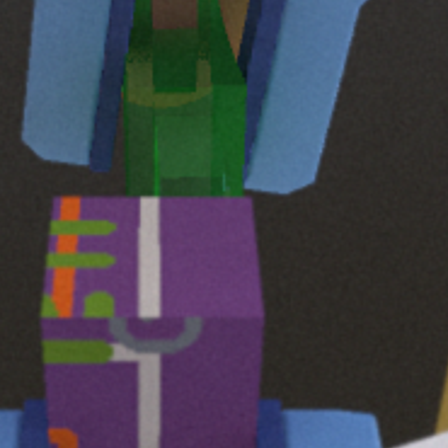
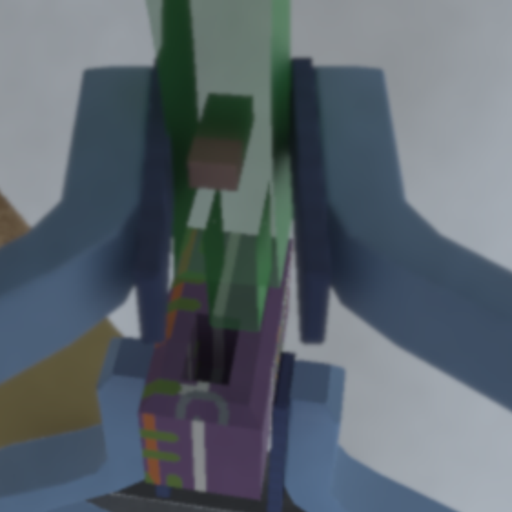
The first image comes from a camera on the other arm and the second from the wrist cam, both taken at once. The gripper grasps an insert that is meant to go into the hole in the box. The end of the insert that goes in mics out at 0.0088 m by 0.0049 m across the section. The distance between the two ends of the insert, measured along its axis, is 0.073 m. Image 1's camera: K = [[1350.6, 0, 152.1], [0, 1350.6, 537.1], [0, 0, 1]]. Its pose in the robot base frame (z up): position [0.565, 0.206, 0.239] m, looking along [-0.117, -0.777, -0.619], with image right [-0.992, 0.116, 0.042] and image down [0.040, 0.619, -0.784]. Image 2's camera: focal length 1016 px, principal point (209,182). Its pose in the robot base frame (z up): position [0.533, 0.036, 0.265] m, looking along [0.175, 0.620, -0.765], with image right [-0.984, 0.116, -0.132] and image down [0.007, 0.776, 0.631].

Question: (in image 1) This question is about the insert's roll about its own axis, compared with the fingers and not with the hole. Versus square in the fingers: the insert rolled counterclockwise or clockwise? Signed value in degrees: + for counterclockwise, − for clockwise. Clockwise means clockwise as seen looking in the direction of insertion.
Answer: -10
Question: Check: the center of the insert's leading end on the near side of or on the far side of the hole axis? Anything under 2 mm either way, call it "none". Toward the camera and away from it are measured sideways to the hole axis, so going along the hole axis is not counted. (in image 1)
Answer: none
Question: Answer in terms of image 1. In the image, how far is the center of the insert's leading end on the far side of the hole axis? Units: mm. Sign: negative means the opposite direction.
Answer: 0.2
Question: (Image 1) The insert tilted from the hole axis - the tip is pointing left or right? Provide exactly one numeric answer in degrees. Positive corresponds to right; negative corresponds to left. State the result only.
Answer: 3
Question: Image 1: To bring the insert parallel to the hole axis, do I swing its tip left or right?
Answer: Left
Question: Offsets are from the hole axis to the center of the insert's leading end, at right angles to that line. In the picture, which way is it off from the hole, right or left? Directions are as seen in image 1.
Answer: right
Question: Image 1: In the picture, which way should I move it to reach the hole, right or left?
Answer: left
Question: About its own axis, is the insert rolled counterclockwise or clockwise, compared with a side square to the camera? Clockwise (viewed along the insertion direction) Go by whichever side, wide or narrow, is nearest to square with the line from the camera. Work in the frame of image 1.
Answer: Counterclockwise
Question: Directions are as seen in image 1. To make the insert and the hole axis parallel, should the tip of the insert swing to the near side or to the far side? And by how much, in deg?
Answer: 0 deg
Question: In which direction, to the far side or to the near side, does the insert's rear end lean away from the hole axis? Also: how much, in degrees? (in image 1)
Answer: 0 deg
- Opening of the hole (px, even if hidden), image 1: (151,289)
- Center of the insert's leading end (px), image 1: (192,226)
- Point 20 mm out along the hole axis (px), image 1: (151,157)
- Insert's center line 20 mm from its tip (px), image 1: (177,111)
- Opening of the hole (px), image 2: (211,348)
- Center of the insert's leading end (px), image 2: (241,296)
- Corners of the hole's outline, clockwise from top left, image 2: (196,312), (241,318), (228,385), (180,379)
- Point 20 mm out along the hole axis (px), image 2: (209,221)
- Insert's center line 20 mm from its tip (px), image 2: (233,150)
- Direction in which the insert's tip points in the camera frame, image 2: [0.06, 0.73, 0.69]
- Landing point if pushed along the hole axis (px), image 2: (241,350)
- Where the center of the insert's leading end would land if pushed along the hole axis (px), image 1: (195,290)
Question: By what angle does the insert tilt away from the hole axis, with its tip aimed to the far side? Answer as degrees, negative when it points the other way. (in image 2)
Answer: -1
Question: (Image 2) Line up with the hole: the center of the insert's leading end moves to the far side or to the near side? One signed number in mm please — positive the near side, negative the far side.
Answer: -0.4
